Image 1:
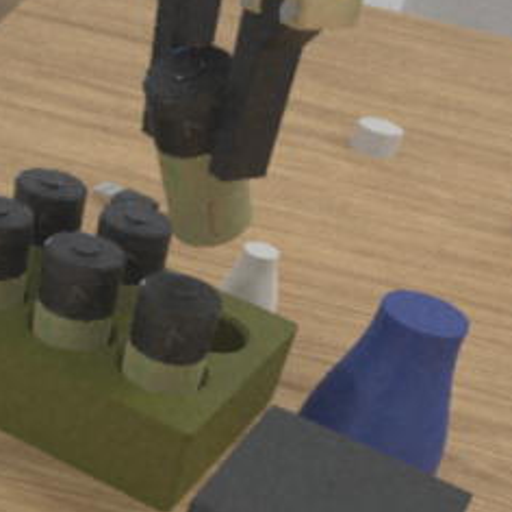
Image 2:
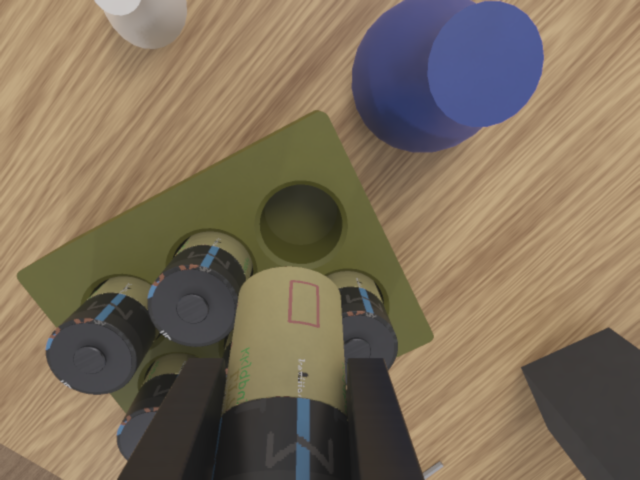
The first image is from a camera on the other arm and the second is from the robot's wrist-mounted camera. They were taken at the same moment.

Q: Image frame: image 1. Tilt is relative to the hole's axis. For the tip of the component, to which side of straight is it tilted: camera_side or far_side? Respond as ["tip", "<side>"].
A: ["tip", "far_side"]
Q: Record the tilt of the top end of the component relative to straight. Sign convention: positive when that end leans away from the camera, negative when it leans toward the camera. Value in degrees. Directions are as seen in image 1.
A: -19°
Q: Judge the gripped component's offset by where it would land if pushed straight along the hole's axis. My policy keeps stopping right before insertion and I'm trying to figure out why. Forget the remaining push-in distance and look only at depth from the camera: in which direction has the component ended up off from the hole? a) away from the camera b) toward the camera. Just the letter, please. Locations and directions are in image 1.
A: b
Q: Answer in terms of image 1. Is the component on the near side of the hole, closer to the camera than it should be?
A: Yes
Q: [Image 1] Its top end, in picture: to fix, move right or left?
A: right
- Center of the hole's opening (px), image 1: (207, 328)
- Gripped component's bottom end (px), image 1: (212, 220)
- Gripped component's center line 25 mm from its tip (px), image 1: (200, 151)
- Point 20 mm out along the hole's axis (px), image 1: (222, 275)
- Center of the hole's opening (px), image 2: (301, 226)
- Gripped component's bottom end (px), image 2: (290, 298)
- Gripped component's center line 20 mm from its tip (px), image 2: (287, 370)
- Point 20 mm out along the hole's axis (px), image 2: (301, 245)
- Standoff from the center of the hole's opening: 39 mm
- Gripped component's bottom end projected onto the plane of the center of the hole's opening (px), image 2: (292, 249)
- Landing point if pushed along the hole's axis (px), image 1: (183, 327)
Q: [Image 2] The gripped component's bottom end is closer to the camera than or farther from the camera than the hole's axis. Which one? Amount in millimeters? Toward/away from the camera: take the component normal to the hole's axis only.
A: 8 mm farther
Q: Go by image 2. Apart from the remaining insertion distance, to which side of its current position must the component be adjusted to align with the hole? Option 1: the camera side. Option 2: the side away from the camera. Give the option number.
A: 1
